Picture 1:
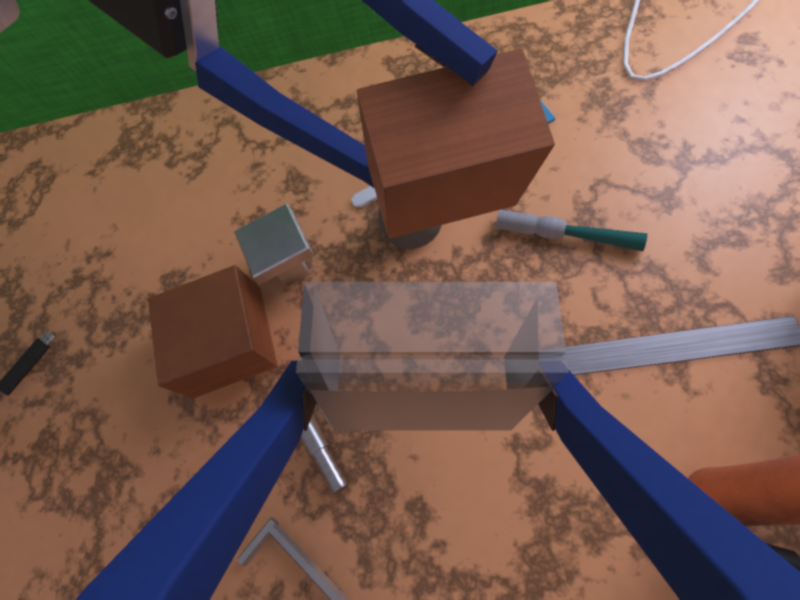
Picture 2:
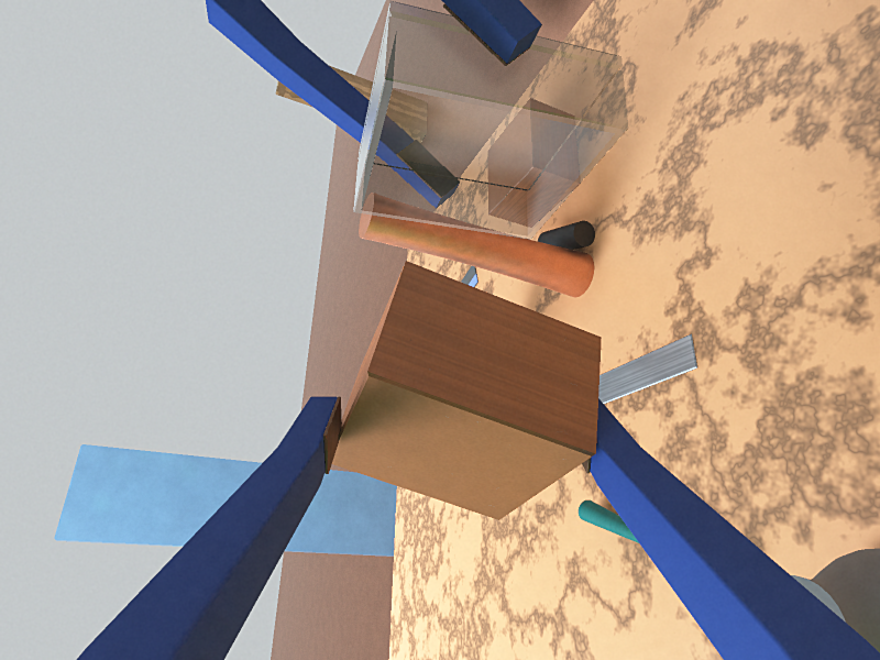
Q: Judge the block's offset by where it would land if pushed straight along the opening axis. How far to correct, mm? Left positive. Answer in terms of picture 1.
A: 13.7 mm
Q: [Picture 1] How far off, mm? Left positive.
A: -13.7 mm
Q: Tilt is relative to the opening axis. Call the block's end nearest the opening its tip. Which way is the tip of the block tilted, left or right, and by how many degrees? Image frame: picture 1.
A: Right, 14 degrees
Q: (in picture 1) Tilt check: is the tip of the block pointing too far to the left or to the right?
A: right
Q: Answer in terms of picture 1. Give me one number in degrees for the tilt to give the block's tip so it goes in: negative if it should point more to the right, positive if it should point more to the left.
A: +14°
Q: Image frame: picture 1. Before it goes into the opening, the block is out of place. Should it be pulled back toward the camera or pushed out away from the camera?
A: Pulled back
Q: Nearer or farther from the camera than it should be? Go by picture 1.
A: farther
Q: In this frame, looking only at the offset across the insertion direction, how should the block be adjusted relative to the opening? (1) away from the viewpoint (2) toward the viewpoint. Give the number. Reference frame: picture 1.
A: 2
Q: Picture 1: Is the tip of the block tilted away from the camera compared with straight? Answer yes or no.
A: yes
